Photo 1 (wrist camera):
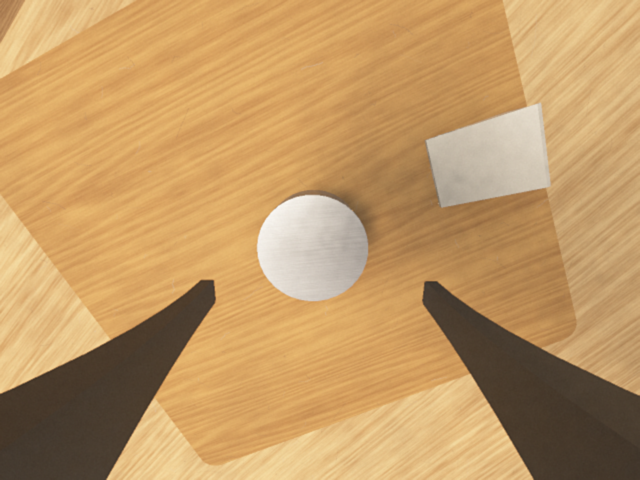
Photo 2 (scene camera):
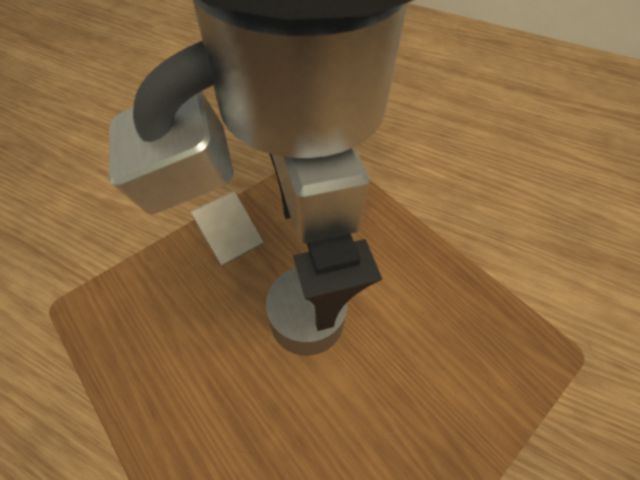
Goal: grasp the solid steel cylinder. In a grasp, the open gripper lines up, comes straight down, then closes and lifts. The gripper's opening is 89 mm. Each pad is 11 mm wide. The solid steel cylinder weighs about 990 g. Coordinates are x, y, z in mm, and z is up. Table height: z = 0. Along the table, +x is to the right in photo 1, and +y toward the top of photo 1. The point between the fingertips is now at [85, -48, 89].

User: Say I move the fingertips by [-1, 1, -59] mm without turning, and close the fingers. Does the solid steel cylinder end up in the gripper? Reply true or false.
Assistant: true
